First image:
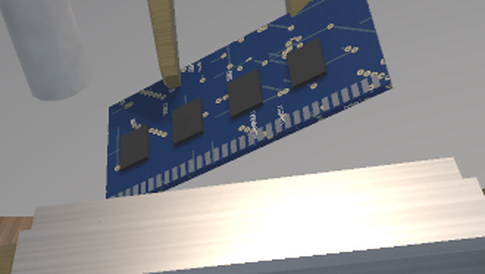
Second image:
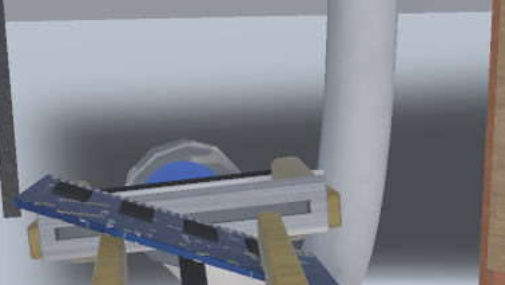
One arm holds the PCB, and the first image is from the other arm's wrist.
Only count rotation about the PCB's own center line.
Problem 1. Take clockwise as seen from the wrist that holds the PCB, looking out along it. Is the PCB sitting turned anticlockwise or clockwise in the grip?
Clockwise
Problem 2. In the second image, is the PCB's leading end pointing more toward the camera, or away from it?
Away
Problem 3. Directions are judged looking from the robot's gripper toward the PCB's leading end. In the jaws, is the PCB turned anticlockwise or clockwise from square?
Clockwise
